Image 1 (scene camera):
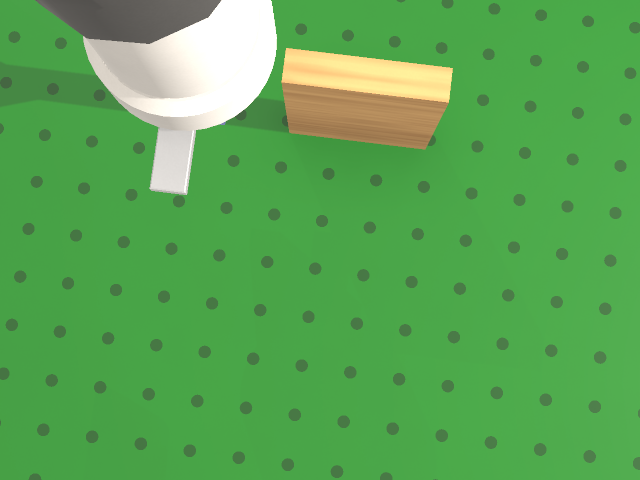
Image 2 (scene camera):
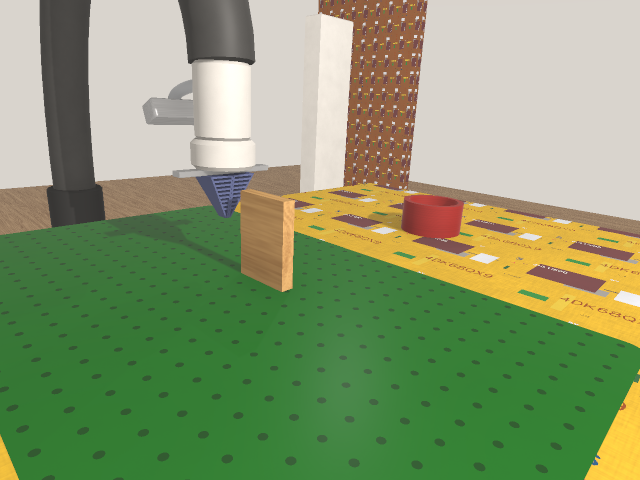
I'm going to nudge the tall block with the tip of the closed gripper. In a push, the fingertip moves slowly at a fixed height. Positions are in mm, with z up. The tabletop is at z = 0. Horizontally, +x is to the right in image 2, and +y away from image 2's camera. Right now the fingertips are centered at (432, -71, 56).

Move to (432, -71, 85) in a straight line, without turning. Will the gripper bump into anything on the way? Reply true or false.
false
